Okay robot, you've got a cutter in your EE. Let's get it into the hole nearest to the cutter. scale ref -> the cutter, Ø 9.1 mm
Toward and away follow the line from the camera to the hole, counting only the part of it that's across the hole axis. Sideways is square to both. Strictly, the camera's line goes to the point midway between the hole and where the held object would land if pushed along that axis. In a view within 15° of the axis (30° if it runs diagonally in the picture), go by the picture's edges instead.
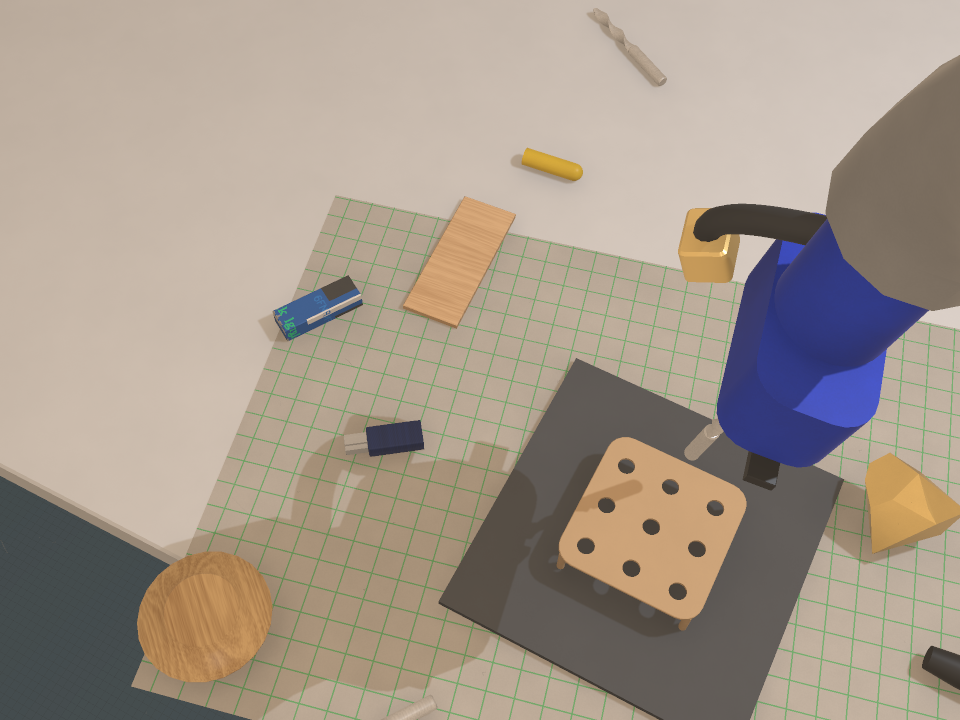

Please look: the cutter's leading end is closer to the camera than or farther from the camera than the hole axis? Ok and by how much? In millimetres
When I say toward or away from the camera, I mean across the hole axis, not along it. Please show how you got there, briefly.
Leading end at (691, 453), hole at (670, 486)
Gap along the axis ≈ 41.2 mm
Pushed straight in, it lands at (679, 482)
Its miss has a component of 7.7 px farther from the camera
Scale that way ≈ 1.44 px/mm
Offset = 7.7 / 1.44 = 5.3 mm
So: 5.3 mm farther
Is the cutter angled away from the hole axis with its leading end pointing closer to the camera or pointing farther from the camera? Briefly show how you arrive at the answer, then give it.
Leading end at (691, 453)
50 mm back along its center line: (716, 427)
If it were straight, that would be at (707, 414)
The difference has a component of 8.6 px closer to the camera
At about 1.58 px/mm, that's 8.6 / 1.58 = 5.4 mm
Its rear end leans asin(5.4 / 50) = 6° that way, so its leading end points farther from the camera
So: Farther
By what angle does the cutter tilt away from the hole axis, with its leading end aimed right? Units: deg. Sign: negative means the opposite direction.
-8
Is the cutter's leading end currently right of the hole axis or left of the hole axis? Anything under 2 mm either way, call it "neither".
Right
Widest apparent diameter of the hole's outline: 18 px
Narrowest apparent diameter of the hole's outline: 15 px
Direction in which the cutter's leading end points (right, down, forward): [-0.09, 0.36, 0.93]
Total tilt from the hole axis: 10°
